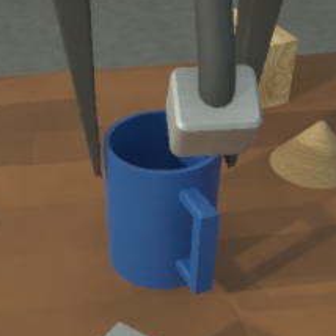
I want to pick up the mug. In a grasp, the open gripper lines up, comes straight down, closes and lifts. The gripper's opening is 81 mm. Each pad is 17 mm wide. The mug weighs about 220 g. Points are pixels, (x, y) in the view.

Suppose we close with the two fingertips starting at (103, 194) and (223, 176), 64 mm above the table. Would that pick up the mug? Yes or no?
Yes
